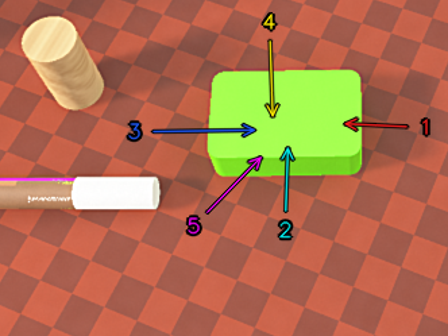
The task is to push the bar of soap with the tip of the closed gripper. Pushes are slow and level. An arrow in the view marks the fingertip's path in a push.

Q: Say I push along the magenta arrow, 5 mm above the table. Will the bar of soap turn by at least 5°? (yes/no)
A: yes
